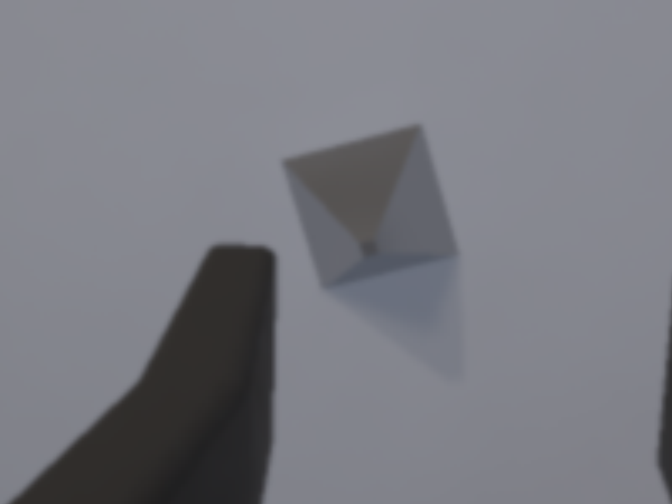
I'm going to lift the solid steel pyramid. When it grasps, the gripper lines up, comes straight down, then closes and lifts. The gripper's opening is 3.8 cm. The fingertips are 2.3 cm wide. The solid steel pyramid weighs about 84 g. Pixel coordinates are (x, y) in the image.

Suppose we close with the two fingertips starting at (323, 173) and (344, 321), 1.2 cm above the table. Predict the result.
It slips out of the fingers as they lift.
